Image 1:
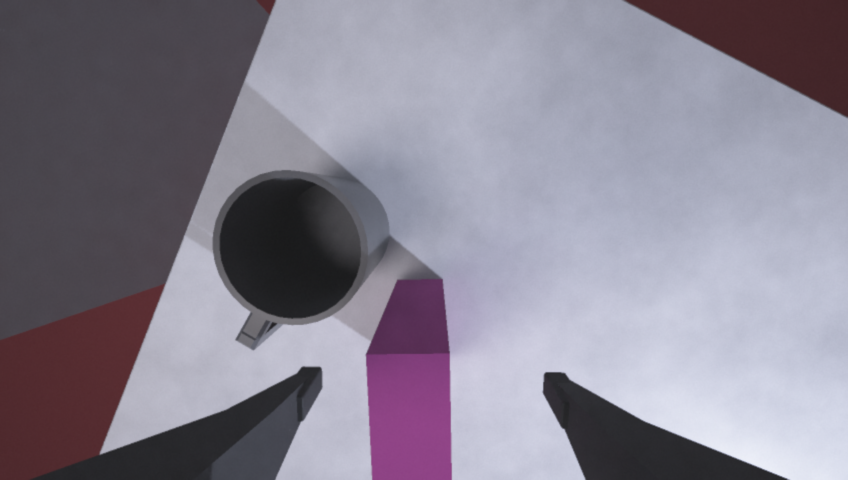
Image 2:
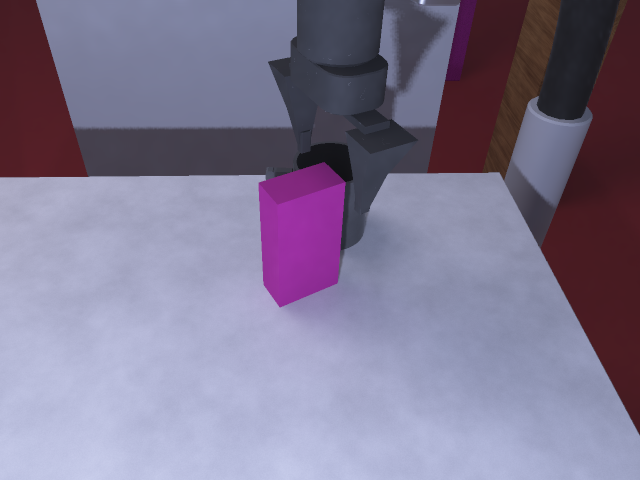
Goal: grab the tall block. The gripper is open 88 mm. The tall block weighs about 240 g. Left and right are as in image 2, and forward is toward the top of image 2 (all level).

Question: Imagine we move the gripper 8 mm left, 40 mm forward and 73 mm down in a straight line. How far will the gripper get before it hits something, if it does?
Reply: About 46 mm
